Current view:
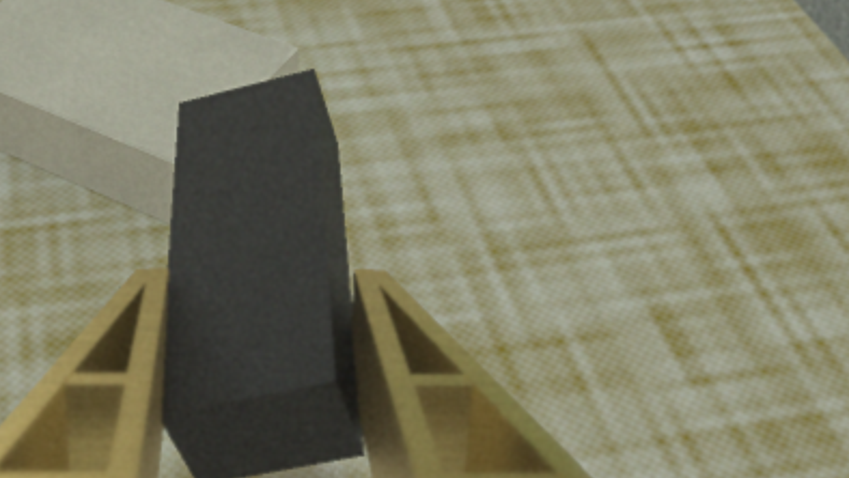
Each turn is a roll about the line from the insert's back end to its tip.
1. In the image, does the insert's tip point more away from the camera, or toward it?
Away
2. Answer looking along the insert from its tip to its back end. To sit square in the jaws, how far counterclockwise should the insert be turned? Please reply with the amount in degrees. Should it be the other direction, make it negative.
+18
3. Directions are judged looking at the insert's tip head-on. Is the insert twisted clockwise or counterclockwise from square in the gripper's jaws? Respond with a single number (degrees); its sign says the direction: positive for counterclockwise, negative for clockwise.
-18
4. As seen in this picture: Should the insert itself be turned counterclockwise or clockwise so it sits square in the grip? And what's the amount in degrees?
18 degrees clockwise
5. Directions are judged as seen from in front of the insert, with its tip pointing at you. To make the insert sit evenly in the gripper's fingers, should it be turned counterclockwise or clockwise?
Counterclockwise
